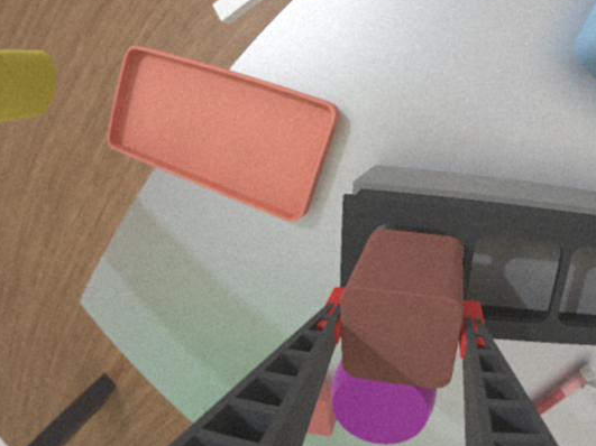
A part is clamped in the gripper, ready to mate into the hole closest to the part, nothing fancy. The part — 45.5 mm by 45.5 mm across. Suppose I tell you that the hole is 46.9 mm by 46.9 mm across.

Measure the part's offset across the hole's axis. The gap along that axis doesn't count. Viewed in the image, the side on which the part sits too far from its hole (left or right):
Left
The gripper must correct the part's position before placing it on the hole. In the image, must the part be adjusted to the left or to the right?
To the right
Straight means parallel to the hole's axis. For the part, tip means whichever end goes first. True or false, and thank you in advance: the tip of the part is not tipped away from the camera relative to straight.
True
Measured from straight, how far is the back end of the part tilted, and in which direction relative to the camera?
6.7°, away from the camera
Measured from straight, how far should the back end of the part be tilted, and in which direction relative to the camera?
6.7°, toward the camera
